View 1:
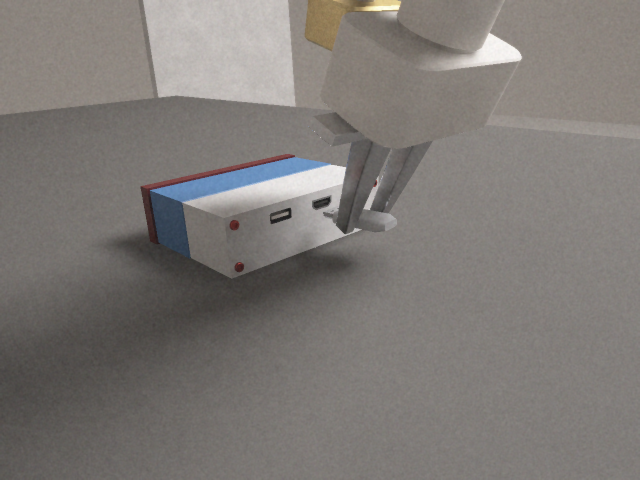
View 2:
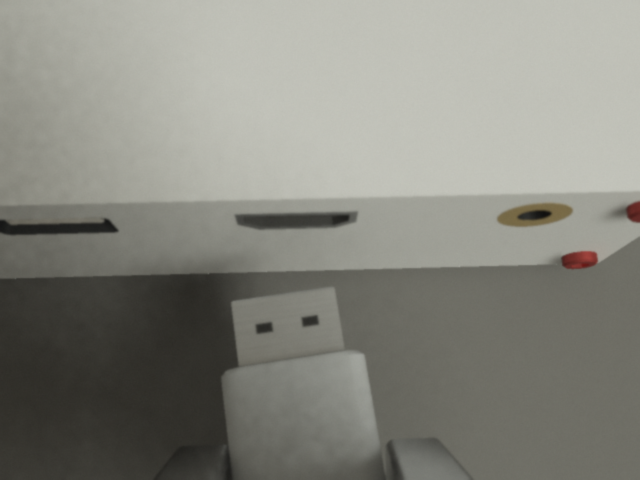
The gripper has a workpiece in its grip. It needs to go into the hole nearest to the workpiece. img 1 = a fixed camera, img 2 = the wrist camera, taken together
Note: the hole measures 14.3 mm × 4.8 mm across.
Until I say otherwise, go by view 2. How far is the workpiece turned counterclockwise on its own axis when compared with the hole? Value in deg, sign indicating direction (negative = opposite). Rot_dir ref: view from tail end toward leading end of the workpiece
0.0

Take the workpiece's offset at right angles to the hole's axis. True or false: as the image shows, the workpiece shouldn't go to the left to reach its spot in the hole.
True

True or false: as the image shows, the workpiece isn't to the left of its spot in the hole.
False

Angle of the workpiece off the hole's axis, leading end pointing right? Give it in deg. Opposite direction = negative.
-7.1

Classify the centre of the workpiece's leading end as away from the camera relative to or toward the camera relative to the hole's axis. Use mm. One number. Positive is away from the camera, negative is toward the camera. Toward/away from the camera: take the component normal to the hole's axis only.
3.6
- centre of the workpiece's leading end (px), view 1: (330, 212)
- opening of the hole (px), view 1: (321, 203)
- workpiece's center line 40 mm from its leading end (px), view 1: (383, 223)
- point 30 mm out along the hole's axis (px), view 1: (355, 212)
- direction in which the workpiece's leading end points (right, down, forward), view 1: [-0.75, -0.19, 0.63]
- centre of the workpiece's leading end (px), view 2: (283, 296)
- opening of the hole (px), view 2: (296, 220)
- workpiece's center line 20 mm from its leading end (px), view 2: (304, 446)
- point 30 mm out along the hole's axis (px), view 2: (301, 449)
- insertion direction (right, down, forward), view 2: [-0.03, -0.95, 0.30]
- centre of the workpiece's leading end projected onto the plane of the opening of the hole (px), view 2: (282, 229)
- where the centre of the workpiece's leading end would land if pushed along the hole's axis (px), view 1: (319, 209)
